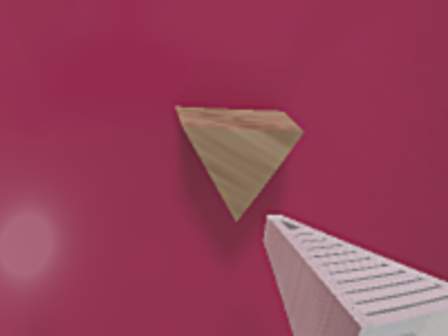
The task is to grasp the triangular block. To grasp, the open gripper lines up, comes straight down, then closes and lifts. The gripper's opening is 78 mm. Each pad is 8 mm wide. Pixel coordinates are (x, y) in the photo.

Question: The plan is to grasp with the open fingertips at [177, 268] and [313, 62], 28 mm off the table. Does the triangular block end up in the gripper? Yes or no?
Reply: No
